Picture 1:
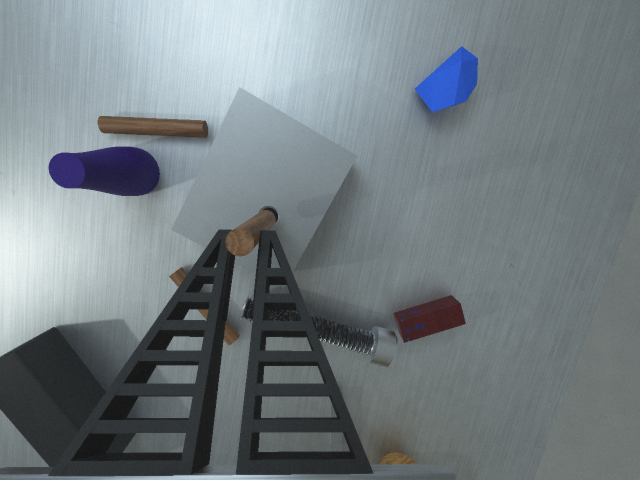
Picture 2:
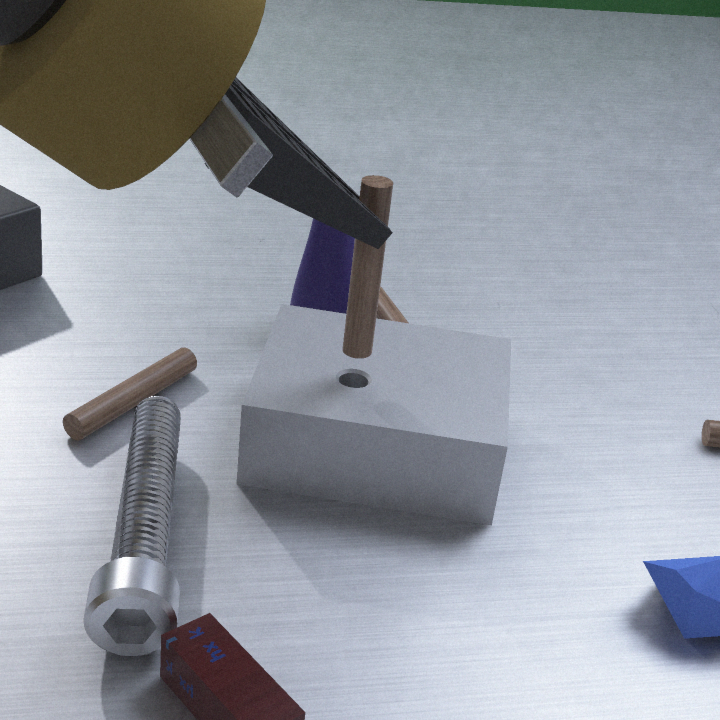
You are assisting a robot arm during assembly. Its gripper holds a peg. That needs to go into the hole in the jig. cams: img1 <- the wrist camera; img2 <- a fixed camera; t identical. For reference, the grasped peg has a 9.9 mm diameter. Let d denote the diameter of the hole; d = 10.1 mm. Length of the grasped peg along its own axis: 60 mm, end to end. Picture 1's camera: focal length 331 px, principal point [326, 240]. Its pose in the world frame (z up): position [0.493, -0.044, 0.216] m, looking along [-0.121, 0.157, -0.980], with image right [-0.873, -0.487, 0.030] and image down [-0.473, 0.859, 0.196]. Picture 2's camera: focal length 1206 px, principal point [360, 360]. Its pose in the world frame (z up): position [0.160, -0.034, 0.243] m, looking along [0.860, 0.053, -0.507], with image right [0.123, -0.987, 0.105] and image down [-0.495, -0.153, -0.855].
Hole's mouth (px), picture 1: [268, 216]
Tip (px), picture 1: [266, 219]
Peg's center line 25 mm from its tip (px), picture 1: [257, 226]
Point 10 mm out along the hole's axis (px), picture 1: [266, 219]
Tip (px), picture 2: [357, 350]
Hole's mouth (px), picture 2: [353, 378]
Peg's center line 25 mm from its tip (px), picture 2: [365, 283]
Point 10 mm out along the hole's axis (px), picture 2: [356, 352]
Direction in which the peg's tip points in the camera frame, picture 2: [-0.10, 0.86, 0.51]
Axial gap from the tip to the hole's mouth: 11 mm
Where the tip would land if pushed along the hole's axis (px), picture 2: [353, 378]
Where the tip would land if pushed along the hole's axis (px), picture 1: [268, 216]
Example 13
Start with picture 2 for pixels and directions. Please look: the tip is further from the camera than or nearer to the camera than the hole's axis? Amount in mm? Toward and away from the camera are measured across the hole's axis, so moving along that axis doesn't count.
0 mm
